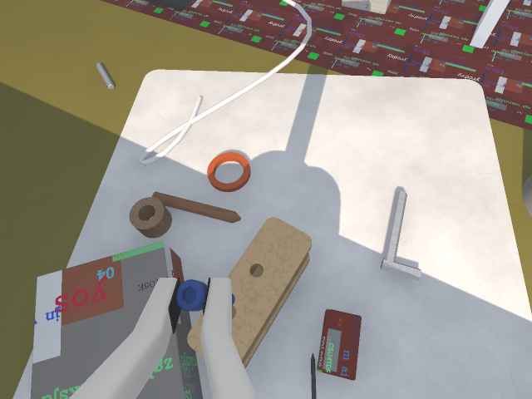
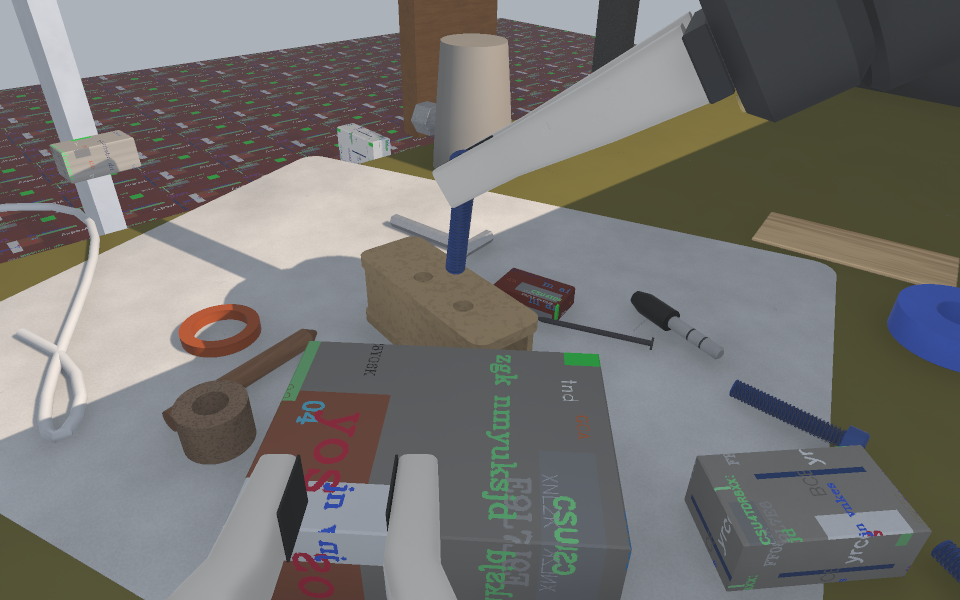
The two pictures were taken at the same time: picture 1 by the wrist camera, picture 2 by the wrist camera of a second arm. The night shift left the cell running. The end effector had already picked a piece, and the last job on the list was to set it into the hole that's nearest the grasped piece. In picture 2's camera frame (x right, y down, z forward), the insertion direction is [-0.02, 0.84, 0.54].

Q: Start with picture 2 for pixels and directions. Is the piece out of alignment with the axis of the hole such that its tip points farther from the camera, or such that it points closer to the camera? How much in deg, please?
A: 10° farther

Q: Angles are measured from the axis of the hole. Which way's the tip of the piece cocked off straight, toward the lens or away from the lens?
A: Away

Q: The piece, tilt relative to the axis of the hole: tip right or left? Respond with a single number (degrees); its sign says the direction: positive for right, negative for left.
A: -5

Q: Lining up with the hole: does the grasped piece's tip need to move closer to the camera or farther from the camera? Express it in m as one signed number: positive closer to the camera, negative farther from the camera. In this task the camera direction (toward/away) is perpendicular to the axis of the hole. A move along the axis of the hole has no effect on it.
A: 0.0035

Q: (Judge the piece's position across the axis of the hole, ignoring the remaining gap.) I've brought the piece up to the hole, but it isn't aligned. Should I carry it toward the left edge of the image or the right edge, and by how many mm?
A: The right edge, 3.3 mm
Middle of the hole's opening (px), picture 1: [228, 312]
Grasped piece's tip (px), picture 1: [228, 299]
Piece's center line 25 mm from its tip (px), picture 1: [211, 297]
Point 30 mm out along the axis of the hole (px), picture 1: [218, 302]
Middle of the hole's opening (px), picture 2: [463, 305]
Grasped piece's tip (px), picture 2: [455, 268]
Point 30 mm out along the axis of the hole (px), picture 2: [463, 240]
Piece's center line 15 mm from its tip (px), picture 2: [458, 238]
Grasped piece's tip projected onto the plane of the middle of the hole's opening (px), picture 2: [455, 301]
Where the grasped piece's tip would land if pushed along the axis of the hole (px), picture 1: [233, 304]

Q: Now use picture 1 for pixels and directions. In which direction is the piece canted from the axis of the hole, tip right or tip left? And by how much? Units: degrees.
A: 8° right

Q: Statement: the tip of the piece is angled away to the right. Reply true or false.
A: true
